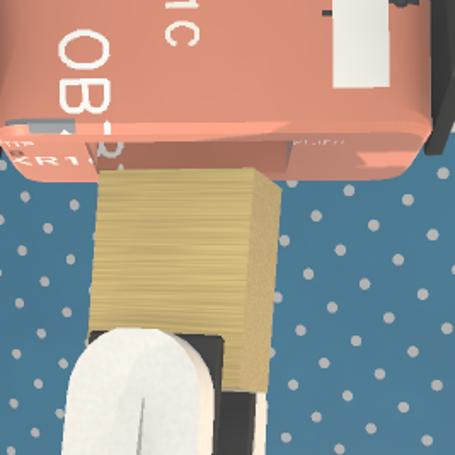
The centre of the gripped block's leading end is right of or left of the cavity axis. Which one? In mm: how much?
0.1 mm right

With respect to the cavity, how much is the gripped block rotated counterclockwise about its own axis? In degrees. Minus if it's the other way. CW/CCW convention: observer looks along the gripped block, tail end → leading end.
21

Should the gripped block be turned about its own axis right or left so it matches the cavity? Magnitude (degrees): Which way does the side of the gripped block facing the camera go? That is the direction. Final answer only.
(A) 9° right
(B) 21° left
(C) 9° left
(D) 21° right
D

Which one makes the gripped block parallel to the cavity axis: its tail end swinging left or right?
right

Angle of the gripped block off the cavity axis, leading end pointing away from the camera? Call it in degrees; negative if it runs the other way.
-1

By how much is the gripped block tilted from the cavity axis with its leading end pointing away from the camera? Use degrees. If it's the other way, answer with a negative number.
-1

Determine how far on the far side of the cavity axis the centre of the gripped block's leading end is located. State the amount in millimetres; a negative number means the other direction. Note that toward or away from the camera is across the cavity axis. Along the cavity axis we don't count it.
2.9

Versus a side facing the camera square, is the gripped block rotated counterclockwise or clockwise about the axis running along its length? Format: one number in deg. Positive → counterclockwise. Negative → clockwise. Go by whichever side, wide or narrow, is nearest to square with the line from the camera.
23
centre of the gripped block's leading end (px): (191, 179)
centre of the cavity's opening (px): (190, 158)
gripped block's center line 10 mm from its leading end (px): (186, 258)
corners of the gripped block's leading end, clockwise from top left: (99, 169), (254, 167), (281, 188), (136, 189)
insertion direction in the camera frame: [-0.01, -1.00, 0.02]
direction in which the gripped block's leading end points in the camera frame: [0.07, -1.00, 0.00]
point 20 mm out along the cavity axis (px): (192, 320)
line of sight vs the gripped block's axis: 78°
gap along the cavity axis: 1.8 mm
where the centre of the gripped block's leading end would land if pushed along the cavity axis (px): (191, 164)
